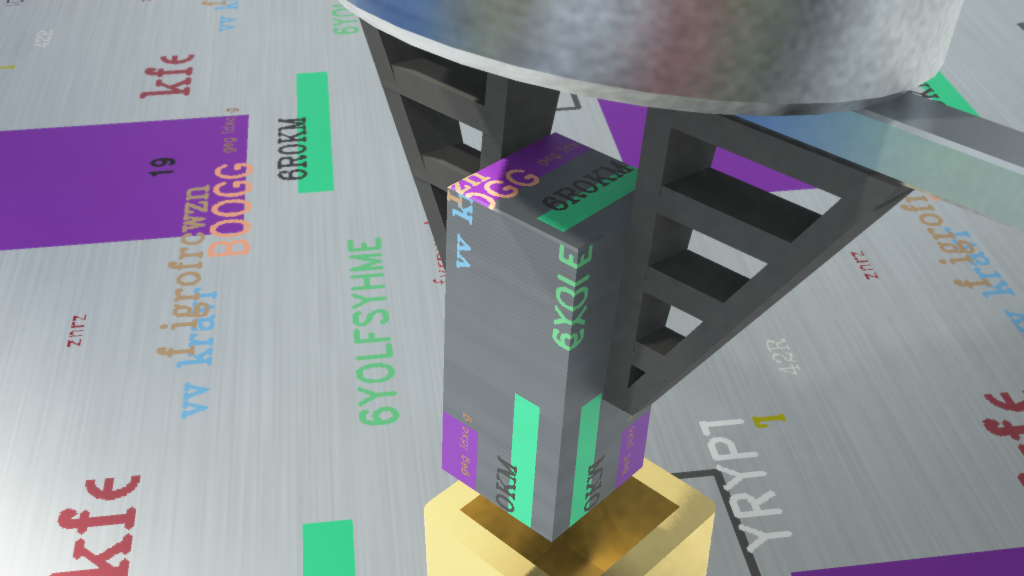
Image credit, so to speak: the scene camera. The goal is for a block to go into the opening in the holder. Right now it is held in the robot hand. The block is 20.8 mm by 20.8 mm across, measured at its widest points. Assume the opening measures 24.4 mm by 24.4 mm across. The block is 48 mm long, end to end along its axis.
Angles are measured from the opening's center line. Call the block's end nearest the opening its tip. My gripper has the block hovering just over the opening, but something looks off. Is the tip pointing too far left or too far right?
Too far left.
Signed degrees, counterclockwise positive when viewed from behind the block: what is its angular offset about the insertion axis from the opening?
+2
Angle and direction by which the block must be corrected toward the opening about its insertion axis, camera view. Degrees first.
2° clockwise
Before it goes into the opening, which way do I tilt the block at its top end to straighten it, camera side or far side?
Camera side
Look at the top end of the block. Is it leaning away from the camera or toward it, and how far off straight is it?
Away from the camera, 2 degrees
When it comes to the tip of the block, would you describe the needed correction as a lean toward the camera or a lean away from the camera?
Away
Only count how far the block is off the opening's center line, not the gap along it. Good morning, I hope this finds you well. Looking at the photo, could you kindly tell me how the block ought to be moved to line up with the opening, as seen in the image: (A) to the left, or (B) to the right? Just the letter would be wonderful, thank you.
B
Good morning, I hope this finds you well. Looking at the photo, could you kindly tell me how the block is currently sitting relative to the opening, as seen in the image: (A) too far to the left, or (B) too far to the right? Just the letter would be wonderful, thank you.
A
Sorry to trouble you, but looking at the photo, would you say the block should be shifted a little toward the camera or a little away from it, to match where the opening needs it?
away
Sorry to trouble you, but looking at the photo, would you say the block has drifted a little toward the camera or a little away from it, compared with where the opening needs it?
toward
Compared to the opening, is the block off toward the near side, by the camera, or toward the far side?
Toward the near side, 5.7 mm.
